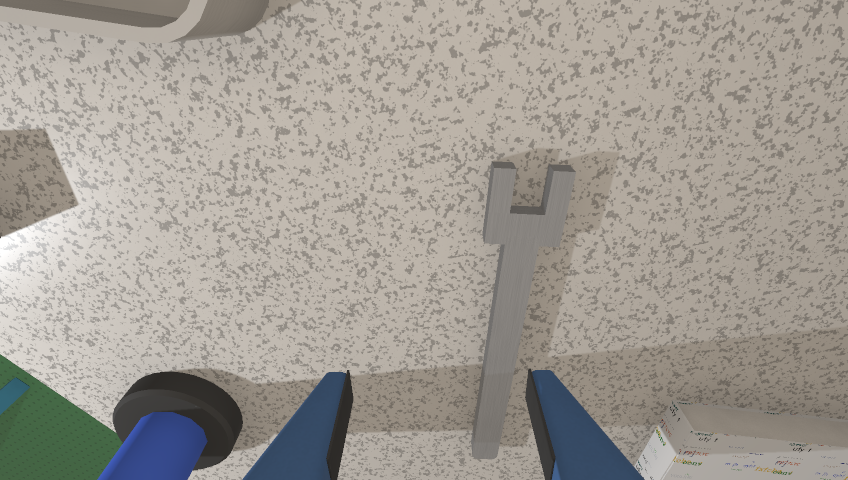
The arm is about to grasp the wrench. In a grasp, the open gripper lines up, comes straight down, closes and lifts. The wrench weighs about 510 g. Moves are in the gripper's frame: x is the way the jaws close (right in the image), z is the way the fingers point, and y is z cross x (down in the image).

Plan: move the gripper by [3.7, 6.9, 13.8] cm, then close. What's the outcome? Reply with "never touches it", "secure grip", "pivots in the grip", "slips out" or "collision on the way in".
secure grip

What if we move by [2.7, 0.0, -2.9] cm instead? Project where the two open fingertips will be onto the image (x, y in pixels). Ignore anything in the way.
[446, 477] and [669, 477]

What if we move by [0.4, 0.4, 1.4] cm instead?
[373, 360] and [530, 358]

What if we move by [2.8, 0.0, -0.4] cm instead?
[448, 395] and [630, 393]

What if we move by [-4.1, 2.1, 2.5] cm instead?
[258, 374] and [395, 373]
